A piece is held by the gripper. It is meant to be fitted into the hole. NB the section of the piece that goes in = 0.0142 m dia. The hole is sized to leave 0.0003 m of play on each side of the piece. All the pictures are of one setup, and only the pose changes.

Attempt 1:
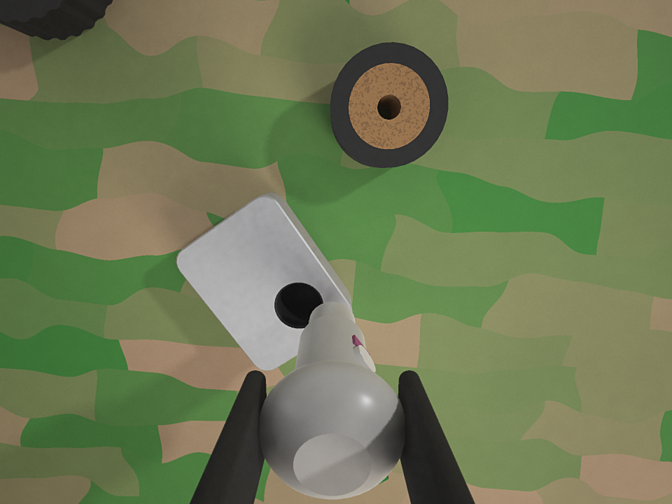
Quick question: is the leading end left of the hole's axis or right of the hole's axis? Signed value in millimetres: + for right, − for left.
+11.1
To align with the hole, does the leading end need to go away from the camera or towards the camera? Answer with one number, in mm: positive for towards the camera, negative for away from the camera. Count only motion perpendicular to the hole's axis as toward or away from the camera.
+0.7
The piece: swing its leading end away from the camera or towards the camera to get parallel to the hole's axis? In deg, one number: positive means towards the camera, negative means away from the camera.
-3
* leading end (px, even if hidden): [332, 321]
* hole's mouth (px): [298, 305]
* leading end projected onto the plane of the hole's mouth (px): [332, 311]
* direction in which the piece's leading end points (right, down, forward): [0.00, -0.27, 0.96]

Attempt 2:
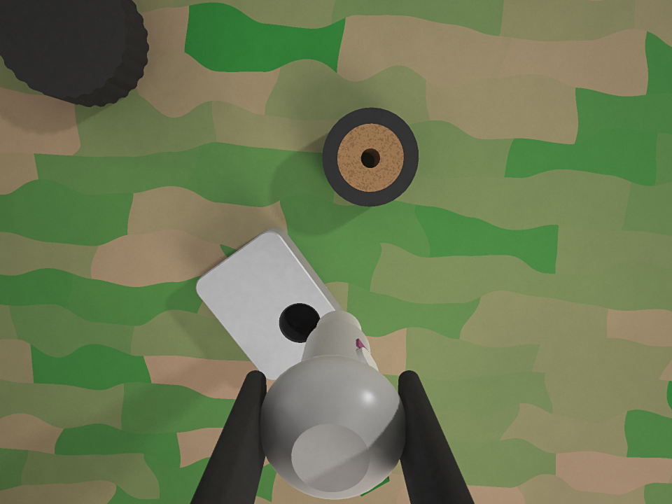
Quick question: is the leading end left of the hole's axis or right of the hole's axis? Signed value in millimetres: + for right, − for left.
+13.6
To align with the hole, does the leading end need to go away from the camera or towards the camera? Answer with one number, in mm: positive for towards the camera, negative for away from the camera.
-9.4
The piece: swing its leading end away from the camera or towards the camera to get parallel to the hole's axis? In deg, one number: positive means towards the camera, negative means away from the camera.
-1
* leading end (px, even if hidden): [338, 331]
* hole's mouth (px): [299, 323]
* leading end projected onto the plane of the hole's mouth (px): [337, 303]
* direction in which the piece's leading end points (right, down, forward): [0.04, -0.19, 0.98]
